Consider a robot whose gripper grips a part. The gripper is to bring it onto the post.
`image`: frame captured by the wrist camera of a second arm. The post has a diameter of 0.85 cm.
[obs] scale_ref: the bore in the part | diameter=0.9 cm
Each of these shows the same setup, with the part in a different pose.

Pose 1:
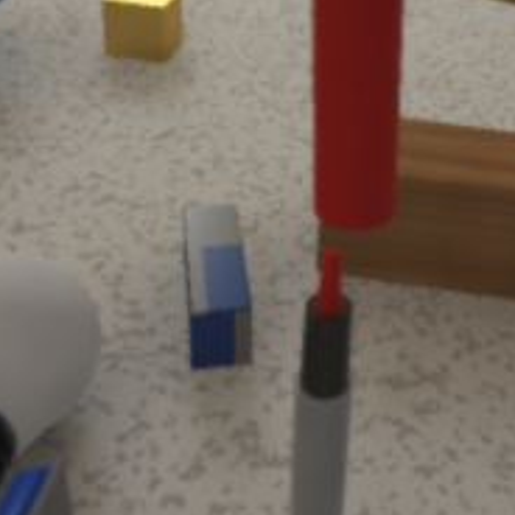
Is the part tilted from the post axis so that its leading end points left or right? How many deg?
right, 3 deg

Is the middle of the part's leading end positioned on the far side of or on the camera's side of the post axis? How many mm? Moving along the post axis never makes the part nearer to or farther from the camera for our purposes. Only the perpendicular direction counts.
0 mm

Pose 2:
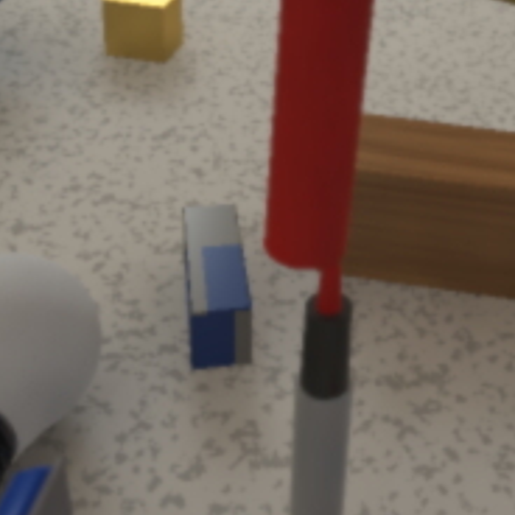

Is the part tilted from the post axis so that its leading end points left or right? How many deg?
left, 2 deg

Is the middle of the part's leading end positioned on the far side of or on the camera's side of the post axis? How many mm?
camera's side, 2 mm

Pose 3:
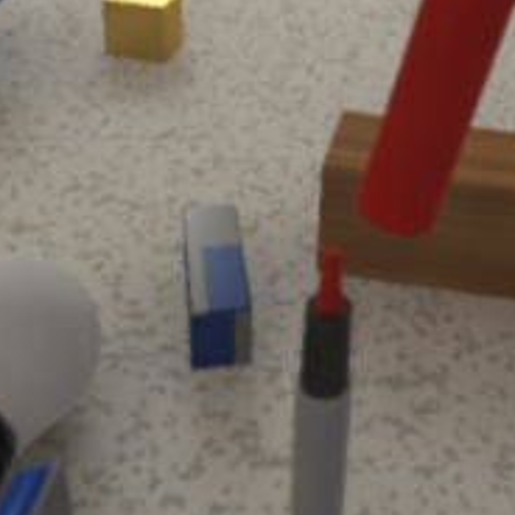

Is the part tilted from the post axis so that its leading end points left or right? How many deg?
left, 12 deg

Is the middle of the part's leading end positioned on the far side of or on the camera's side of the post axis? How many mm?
far side, 1 mm

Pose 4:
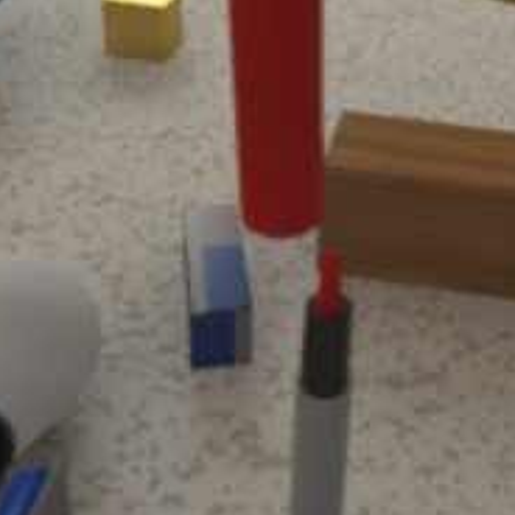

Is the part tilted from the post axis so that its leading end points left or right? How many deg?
right, 3 deg

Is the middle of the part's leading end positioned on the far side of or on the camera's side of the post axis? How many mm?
0 mm

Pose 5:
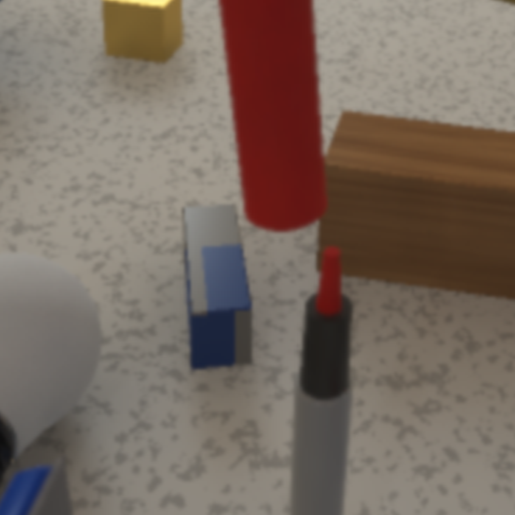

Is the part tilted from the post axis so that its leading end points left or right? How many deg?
right, 6 deg

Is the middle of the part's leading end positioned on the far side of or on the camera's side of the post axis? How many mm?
far side, 1 mm

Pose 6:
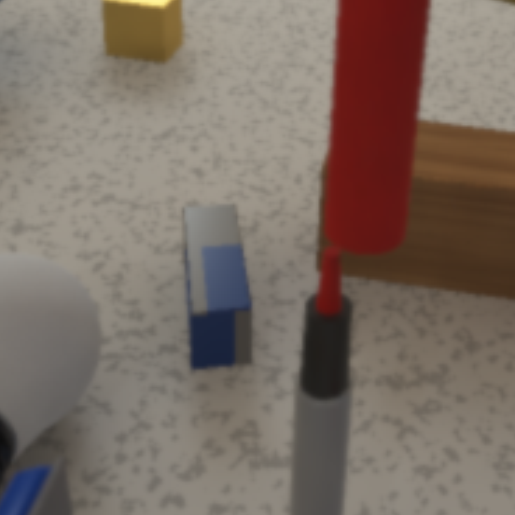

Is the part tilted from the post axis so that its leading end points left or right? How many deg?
0 deg

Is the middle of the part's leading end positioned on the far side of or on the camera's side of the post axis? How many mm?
0 mm

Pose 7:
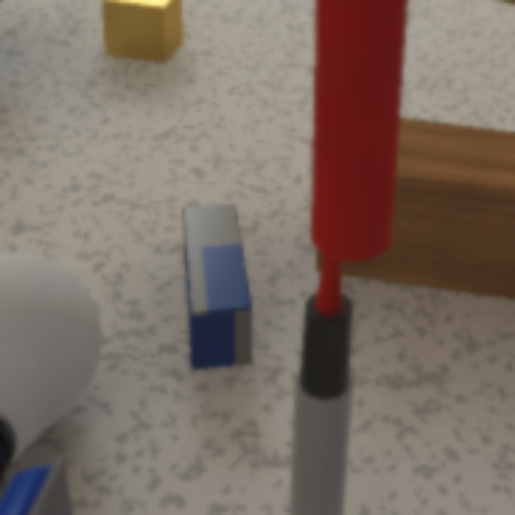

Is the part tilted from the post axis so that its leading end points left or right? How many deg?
right, 1 deg

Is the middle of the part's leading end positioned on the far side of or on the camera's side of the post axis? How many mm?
0 mm

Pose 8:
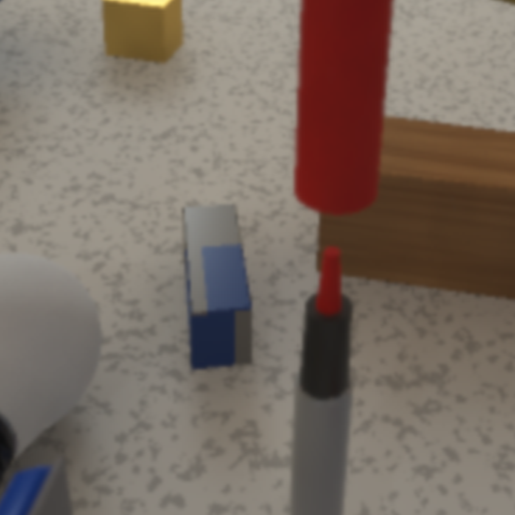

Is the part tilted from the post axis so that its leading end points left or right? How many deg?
0 deg

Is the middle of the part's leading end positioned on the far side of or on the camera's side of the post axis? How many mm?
0 mm
